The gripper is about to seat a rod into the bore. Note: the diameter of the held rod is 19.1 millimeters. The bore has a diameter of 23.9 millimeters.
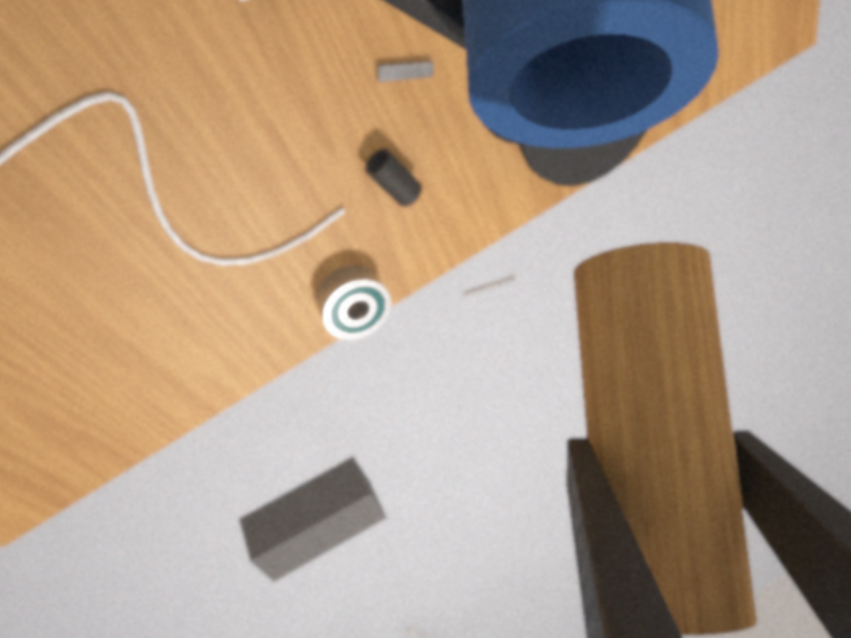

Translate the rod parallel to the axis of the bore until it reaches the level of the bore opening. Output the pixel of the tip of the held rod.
(621, 93)
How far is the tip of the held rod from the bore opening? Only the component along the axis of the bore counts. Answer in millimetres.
27.8 mm
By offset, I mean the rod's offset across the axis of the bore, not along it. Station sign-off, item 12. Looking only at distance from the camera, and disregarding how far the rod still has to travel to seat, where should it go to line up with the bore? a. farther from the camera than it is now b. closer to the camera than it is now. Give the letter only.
b
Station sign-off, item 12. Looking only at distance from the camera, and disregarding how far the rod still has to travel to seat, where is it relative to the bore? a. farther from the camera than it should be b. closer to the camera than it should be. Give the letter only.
a
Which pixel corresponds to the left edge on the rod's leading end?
(573, 274)
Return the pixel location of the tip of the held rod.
(639, 266)
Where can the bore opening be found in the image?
(589, 87)
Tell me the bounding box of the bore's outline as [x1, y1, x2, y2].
[510, 33, 672, 129]
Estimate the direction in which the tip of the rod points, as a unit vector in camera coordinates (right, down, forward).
[-0.04, -0.98, 0.20]
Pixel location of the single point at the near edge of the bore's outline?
(582, 37)
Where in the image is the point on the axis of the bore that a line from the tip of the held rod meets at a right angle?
(605, 263)
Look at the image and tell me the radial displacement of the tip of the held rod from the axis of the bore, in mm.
5.6 mm
